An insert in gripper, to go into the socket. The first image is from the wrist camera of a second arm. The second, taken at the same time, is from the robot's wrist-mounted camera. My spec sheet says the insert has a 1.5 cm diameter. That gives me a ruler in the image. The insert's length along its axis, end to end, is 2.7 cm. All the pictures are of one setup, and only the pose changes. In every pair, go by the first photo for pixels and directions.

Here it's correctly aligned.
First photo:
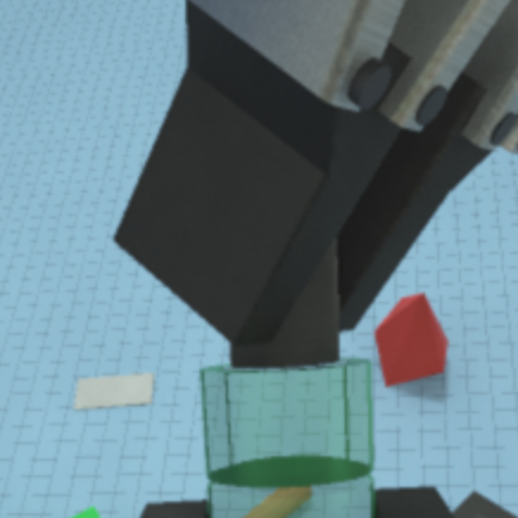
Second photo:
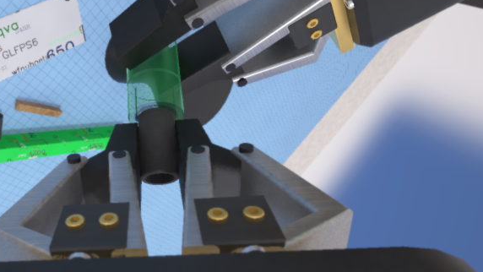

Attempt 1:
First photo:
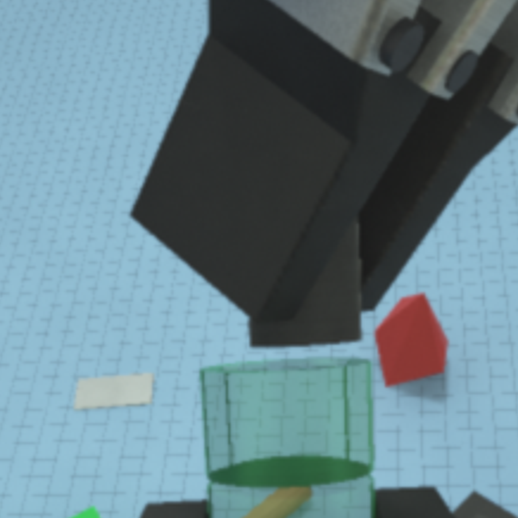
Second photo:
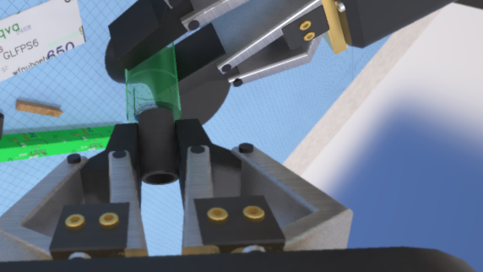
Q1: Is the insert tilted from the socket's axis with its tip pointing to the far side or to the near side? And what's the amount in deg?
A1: 0°
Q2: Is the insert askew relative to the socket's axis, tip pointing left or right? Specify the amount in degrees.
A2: 0°
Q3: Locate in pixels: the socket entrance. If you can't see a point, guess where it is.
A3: (285, 364)
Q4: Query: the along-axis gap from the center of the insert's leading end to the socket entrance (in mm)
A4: 3 mm

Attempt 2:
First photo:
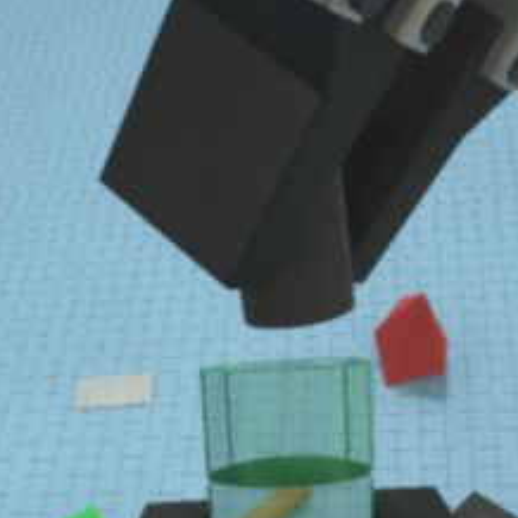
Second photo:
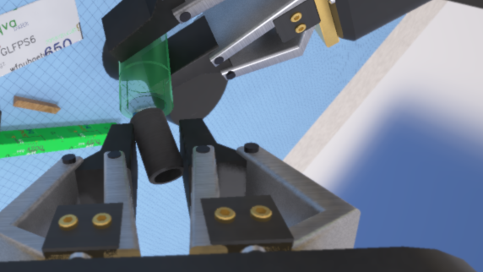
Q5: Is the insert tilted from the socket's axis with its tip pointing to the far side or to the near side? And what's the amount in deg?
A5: far side, 14°
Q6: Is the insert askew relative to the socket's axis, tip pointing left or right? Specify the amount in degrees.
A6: right, 5°
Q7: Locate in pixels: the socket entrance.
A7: (285, 364)
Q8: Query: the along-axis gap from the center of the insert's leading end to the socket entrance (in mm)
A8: 7 mm

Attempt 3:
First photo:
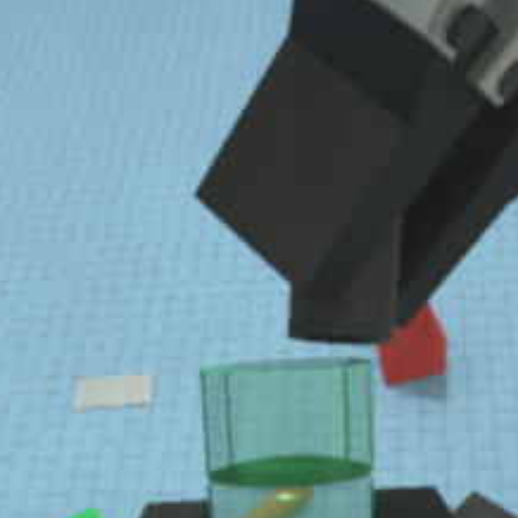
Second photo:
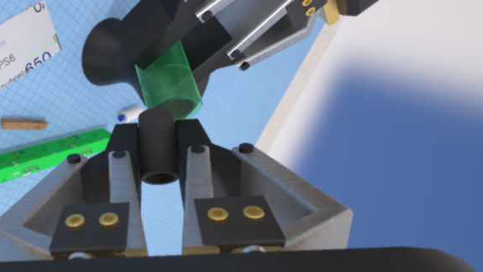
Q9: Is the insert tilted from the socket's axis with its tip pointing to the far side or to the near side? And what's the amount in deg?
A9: near side, 9°
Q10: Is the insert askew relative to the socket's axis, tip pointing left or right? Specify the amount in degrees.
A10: left, 6°
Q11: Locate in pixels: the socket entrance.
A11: (285, 364)
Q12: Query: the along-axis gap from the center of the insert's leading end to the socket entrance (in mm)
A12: 3 mm

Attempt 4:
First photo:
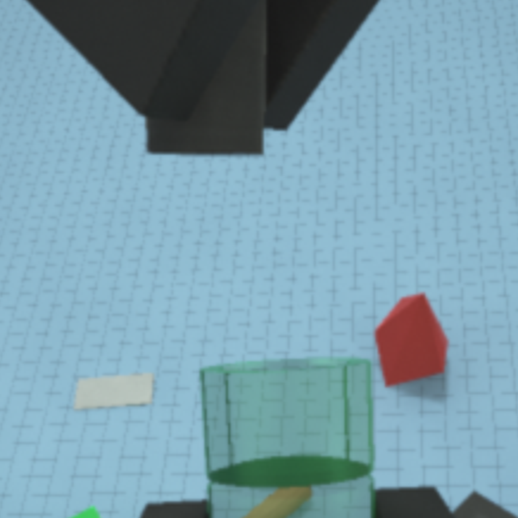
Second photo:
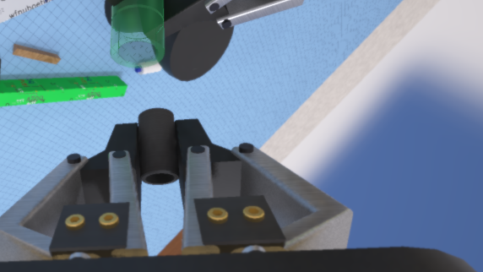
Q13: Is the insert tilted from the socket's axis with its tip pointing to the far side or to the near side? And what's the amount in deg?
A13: far side, 6°
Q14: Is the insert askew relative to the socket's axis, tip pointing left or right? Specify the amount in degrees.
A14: left, 4°
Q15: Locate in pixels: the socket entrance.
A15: (285, 364)
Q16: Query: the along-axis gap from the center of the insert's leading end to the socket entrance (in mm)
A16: 27 mm
